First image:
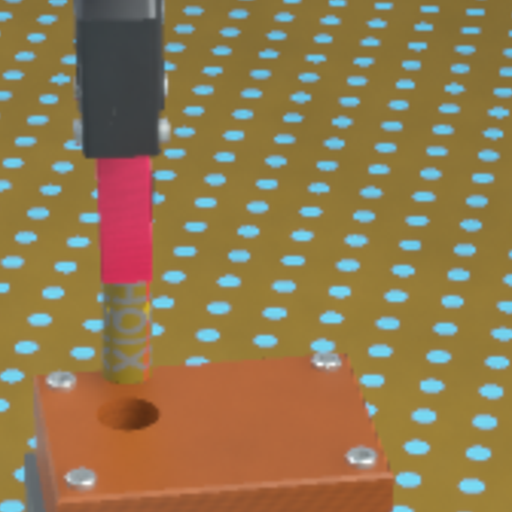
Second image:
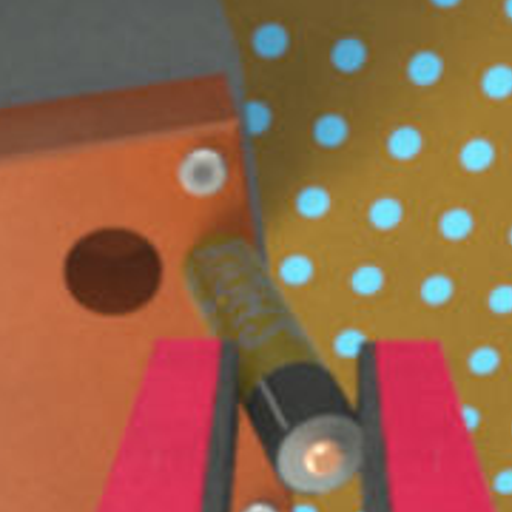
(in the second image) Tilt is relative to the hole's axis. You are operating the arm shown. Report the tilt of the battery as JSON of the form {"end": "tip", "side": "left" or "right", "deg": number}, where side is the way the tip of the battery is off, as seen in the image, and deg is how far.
{"end": "tip", "side": "left", "deg": 9}
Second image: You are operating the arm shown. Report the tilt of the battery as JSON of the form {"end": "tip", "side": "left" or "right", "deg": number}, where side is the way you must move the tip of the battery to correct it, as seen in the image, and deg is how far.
{"end": "tip", "side": "right", "deg": 9}
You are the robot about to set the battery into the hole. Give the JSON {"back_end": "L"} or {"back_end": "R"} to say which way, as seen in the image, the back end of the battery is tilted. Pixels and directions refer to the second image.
{"back_end": "R"}
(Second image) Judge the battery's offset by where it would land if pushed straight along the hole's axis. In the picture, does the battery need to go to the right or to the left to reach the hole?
It needs to go to the left.
